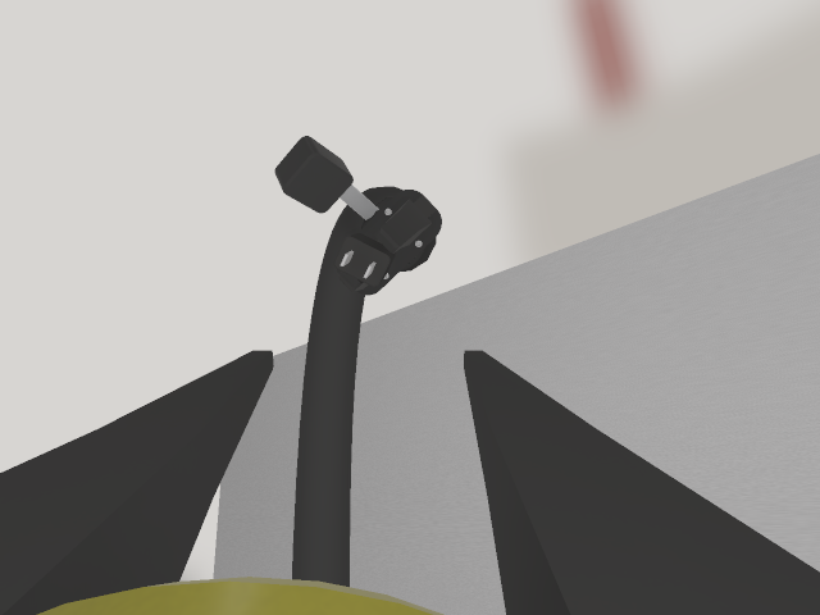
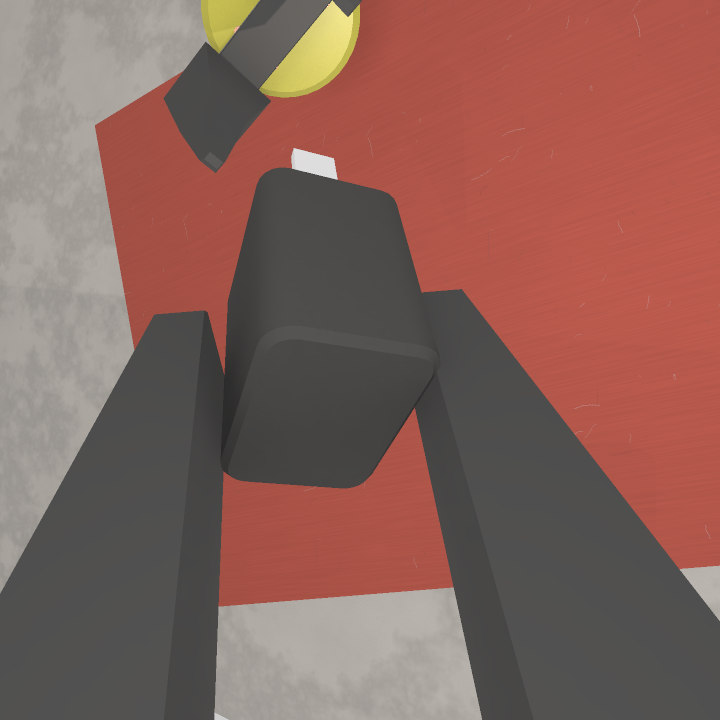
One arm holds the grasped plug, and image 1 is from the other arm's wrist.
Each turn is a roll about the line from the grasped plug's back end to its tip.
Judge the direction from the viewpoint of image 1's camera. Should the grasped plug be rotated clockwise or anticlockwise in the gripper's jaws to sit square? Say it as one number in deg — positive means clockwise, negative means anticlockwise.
20
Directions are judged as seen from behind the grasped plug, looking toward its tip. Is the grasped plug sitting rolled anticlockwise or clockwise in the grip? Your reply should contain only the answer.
Clockwise
